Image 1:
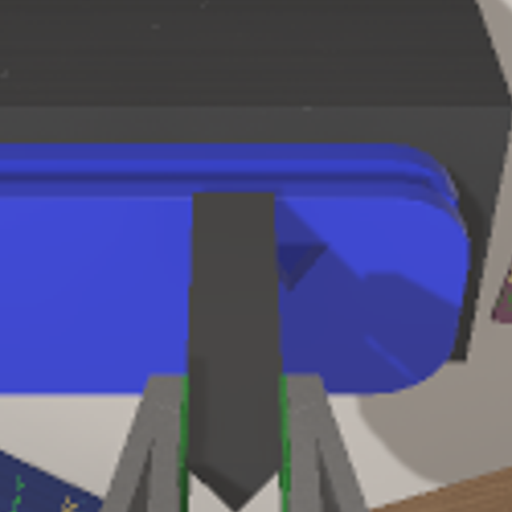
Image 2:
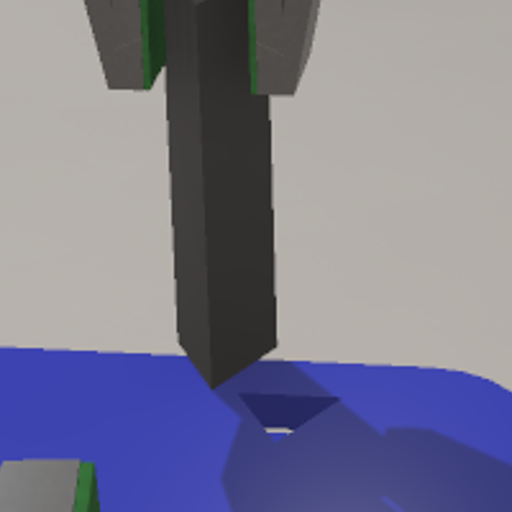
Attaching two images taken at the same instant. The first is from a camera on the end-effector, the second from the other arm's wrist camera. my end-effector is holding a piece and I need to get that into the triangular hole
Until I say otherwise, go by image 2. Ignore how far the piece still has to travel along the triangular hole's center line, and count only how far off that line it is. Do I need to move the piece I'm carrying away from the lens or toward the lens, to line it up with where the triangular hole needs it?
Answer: I need to move it toward the lens.

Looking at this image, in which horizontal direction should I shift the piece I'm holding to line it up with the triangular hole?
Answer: To the right.

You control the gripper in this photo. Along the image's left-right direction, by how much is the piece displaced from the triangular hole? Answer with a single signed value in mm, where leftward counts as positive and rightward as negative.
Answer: +7.8 mm

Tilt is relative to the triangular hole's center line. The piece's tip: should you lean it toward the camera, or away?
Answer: toward

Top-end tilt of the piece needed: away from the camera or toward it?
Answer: The top end needs tilting 2° away from the camera.

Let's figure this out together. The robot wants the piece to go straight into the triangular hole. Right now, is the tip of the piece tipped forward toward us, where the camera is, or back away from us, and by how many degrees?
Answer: Back away from us, 2 degrees.
